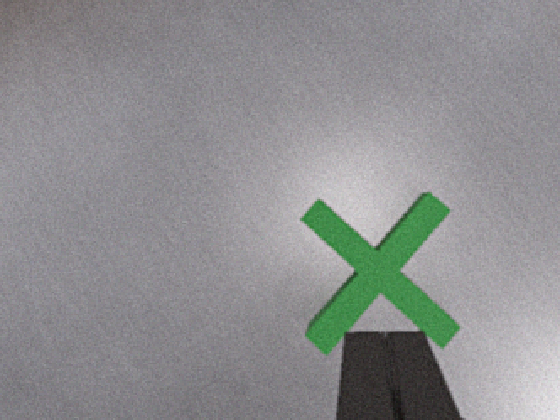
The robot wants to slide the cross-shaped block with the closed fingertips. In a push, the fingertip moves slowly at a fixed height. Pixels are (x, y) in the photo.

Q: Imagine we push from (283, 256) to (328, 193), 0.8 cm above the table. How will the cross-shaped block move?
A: It slides, and turns clockwise by about 25° (seen from above).
